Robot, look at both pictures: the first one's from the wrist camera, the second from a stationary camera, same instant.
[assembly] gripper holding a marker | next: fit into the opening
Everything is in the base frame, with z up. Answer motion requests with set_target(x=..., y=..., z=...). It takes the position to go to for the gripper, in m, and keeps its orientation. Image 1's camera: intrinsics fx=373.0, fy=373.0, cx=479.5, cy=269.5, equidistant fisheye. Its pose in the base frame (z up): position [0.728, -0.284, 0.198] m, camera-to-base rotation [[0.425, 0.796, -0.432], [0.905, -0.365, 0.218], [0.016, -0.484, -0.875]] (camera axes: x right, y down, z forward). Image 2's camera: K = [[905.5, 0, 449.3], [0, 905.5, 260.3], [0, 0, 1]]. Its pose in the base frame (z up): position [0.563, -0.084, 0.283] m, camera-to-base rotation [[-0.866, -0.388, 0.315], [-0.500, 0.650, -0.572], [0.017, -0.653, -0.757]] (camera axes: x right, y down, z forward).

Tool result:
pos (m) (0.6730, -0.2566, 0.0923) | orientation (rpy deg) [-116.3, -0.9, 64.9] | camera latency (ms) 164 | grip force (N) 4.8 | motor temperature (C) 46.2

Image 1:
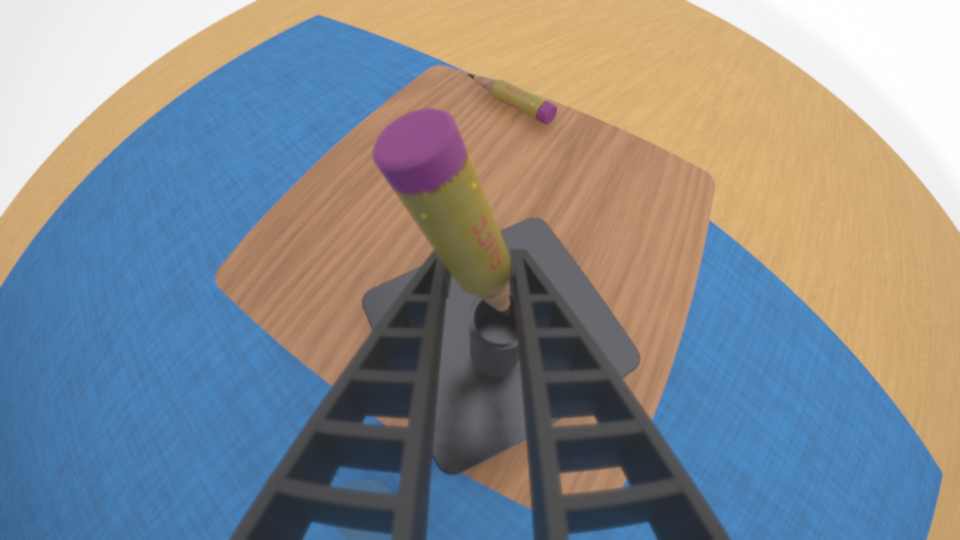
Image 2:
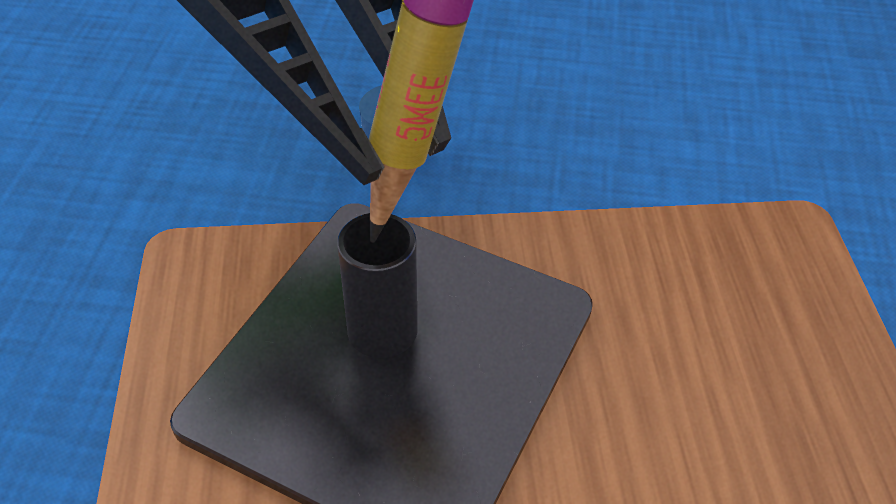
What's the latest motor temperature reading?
46.2 C
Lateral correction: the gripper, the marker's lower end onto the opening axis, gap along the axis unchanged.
set_target(x=0.6730, y=-0.2590, z=0.0923)
